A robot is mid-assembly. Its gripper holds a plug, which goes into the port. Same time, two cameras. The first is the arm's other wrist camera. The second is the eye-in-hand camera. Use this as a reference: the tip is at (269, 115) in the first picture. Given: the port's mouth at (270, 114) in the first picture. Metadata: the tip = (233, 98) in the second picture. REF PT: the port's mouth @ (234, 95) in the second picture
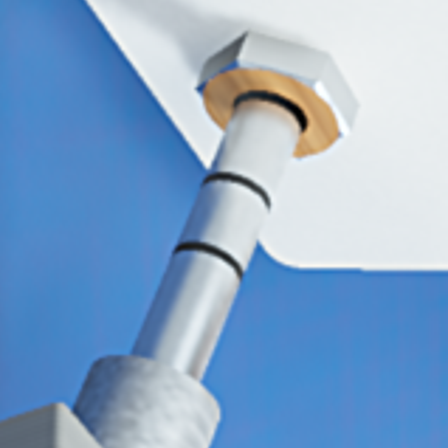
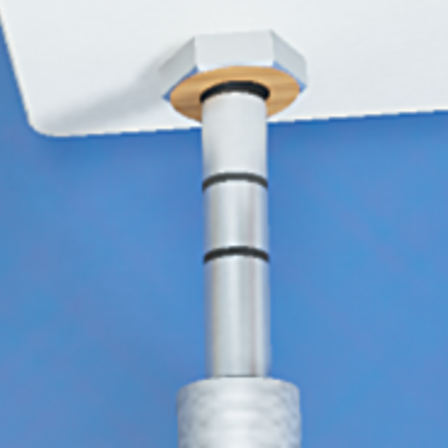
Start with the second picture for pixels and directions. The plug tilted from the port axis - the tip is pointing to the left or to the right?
right
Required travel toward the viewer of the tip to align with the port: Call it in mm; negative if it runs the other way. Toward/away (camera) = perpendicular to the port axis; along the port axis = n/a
0.0
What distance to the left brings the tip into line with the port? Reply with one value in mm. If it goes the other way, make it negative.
-0.1
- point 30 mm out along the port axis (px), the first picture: (164, 402)
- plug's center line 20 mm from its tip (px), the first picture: (194, 296)
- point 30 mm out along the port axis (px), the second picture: (257, 389)
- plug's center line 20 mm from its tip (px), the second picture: (236, 292)
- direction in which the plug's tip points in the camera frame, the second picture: [-0.01, -0.98, 0.20]
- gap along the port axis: 0.3 mm
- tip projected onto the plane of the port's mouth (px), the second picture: (233, 95)
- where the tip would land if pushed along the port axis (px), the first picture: (270, 113)
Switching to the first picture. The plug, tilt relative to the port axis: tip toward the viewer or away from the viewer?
away
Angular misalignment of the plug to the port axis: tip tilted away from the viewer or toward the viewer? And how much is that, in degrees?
3 deg away
